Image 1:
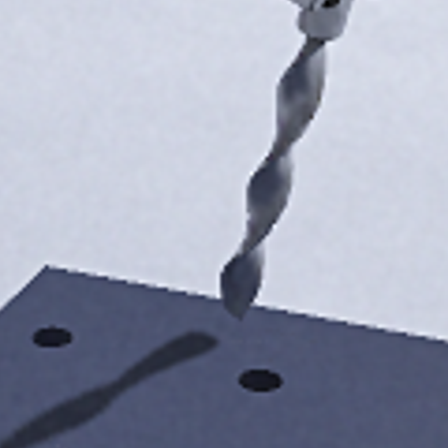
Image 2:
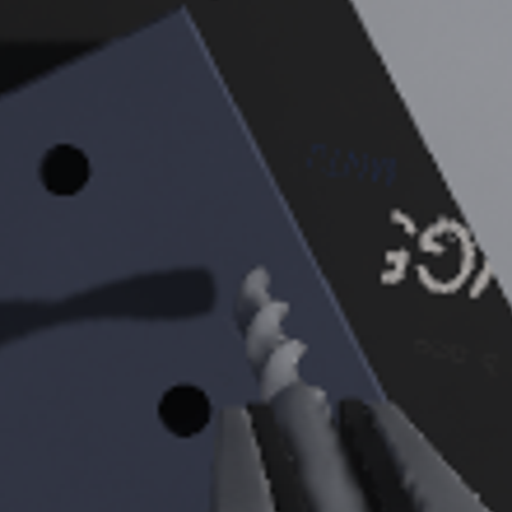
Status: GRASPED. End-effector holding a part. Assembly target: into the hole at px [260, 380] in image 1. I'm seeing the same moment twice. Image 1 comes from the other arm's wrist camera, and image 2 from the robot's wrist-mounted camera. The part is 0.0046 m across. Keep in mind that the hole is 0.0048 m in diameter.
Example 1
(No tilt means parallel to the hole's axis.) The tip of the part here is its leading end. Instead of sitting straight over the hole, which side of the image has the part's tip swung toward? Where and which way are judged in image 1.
Left
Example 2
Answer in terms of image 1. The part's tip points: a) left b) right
a
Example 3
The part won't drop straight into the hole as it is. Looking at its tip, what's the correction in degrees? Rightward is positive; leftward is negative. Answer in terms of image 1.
+11.2°
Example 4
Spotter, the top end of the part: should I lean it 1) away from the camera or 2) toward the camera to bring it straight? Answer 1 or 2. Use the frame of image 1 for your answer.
1
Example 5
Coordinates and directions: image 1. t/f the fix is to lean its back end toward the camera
false
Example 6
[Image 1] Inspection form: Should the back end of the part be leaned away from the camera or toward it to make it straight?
The back end should be leaned 8.7° away from the camera.
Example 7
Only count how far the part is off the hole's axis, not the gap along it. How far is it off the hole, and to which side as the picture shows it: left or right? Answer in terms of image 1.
3.6 mm to the left
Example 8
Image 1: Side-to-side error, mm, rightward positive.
-3.6 mm
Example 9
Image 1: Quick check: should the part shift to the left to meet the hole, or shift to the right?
It should shift to the right.
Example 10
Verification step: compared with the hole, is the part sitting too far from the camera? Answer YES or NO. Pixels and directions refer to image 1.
YES
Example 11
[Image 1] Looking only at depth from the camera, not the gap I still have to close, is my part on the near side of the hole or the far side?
It's on the far side.
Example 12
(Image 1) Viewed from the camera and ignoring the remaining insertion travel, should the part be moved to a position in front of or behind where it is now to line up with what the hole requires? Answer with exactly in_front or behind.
in_front
